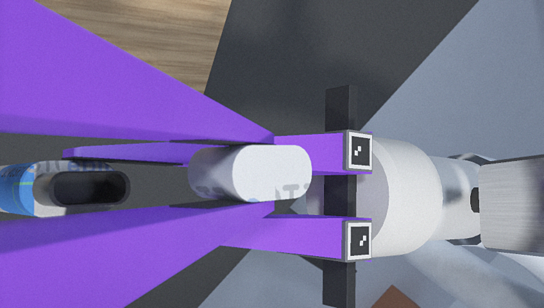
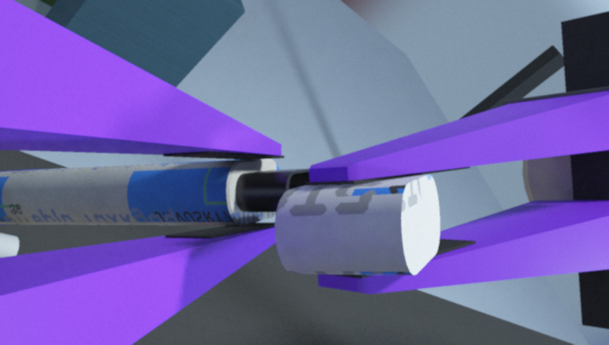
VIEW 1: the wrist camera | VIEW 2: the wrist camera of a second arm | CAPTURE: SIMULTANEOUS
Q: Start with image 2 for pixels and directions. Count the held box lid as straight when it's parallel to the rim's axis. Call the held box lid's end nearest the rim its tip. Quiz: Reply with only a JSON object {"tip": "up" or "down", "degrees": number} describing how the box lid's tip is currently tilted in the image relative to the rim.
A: {"tip": "down", "degrees": 2}
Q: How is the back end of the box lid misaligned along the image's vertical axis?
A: Tilted up
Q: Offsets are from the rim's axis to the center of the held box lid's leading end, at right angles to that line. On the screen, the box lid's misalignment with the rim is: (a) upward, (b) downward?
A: (b) downward
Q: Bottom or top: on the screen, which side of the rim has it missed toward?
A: bottom
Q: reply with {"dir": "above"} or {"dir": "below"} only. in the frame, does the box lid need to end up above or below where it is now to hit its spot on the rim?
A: {"dir": "above"}
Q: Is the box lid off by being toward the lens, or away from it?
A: Toward the lens, 37 mm.
